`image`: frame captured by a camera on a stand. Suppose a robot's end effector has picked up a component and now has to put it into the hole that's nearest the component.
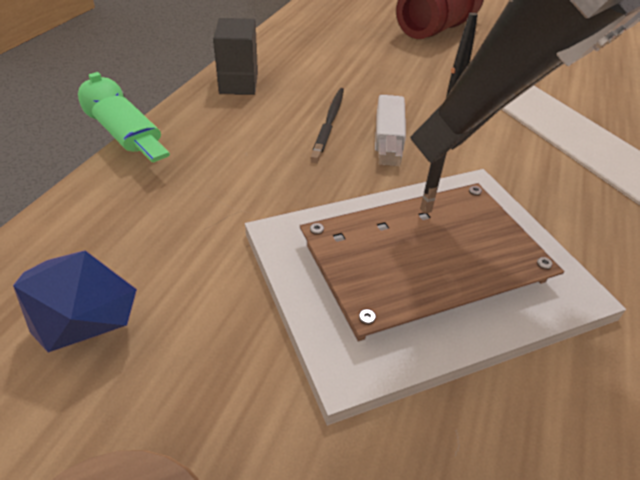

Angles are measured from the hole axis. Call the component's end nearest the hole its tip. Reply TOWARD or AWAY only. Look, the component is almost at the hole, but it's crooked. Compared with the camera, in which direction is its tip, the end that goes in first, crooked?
TOWARD

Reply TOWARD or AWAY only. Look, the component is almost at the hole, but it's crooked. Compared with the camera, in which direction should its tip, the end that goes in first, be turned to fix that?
AWAY
